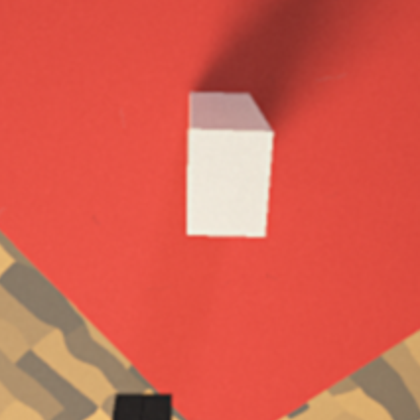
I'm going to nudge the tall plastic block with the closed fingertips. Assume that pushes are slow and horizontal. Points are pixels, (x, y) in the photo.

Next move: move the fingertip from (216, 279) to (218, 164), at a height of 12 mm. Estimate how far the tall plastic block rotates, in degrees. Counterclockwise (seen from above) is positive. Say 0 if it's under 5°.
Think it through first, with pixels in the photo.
In the photo, it goes mostly up.
The center of mass is at (222, 154). Projected to the push's height, it's at (218, 138).
The push's line passes through the center of mass.
Pushing up, through the center of mass, slides it with almost no turn.
Answer: 0
